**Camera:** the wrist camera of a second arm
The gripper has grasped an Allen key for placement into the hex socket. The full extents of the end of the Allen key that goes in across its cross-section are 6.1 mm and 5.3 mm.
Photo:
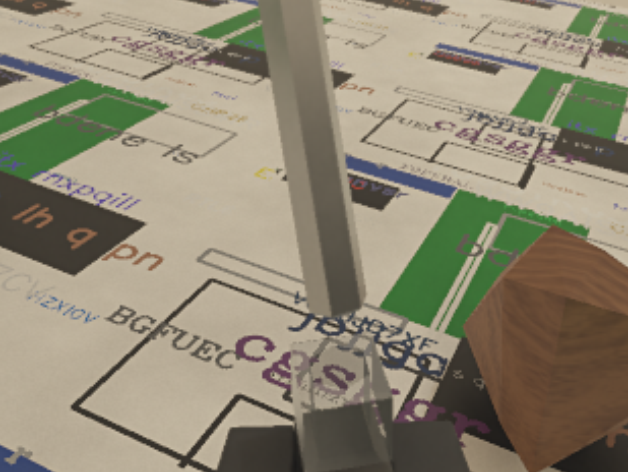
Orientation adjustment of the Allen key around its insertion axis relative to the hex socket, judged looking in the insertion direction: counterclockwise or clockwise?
counterclockwise
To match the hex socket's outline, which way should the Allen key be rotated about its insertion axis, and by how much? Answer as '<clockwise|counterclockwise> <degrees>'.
counterclockwise 21
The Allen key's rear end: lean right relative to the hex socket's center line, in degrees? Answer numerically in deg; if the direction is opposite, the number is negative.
-7
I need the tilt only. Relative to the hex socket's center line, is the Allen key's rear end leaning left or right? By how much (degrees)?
7° left
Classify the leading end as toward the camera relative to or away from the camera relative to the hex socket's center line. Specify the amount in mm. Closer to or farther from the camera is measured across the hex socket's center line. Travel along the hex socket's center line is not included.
2.7 mm toward
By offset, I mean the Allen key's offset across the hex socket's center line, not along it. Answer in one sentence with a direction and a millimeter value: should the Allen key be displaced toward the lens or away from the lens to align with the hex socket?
It should be displaced 2.7 mm away from the lens.
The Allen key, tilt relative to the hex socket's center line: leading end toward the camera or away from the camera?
Toward
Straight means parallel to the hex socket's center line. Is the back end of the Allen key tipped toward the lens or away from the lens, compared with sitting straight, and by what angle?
Away from the lens, 13°
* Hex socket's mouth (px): x=339, y=366
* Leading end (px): x=338, y=306
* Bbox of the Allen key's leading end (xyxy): [310, 293, 366, 319]
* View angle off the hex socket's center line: 50°
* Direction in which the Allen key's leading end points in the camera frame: [0.16, 0.99, 0.07]
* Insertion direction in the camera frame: [0.02, 0.95, 0.30]
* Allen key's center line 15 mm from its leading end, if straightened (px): x=334, y=168
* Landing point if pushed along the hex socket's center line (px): x=340, y=385
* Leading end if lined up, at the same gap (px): x=336, y=289
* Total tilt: 15°
